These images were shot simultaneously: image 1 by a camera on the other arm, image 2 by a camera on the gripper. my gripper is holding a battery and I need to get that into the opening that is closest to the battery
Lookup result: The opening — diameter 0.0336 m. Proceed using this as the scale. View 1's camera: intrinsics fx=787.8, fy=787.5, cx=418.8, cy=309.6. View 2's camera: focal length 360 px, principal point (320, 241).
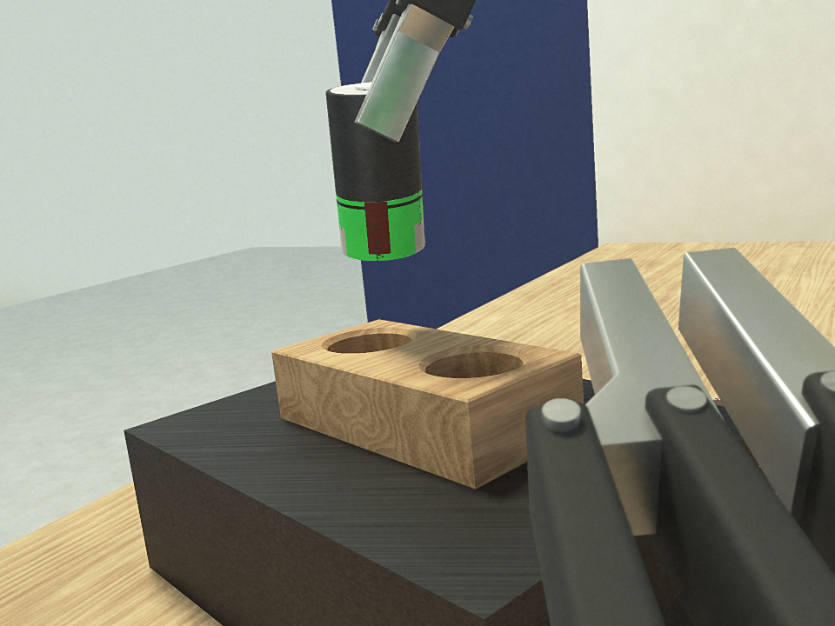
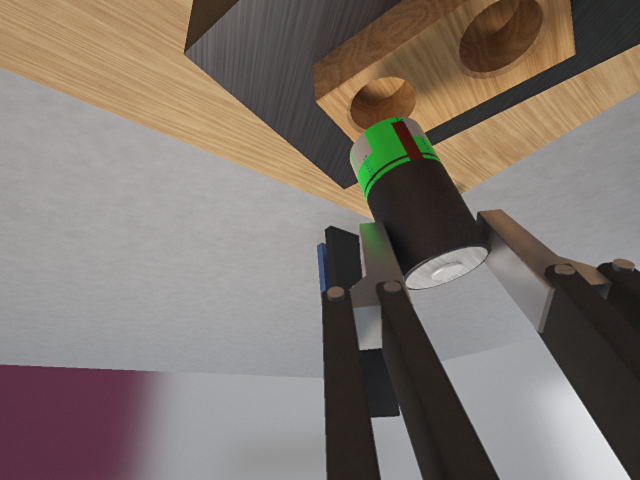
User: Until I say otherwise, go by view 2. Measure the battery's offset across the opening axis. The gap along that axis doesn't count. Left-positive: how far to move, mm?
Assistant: -2.9 mm

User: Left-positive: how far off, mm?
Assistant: 2.9 mm

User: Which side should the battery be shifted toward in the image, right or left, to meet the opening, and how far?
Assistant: Right, 2.9 mm

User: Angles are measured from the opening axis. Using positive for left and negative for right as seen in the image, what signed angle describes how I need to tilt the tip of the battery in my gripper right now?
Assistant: -11°

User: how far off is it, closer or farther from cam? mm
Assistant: closer, 11.2 mm

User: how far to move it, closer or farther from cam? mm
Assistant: farther, 11.2 mm
